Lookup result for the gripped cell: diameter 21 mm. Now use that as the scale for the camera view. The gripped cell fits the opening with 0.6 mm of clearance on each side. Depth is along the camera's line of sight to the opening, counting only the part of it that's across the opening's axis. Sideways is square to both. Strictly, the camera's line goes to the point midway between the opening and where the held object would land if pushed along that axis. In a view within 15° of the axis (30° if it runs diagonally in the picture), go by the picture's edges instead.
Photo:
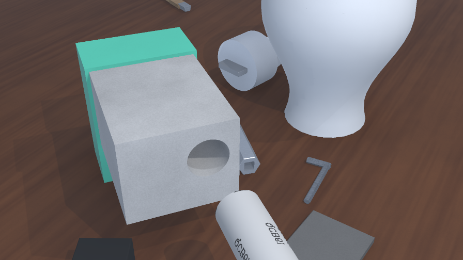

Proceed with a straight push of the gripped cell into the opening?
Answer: Yes. It's lined up and straight, so guide it straight in.
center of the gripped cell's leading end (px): [237, 208]
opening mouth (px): [208, 158]
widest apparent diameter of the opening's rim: 45 px
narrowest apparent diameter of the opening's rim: 34 px
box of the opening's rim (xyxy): [187, 139, 229, 176]
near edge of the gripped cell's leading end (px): [228, 193]
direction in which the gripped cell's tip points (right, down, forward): [-0.36, -0.53, 0.77]

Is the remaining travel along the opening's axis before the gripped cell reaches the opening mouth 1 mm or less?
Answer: no
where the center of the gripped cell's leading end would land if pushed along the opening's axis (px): [208, 158]
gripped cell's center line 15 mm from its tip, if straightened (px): [250, 231]
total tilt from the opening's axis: 0°
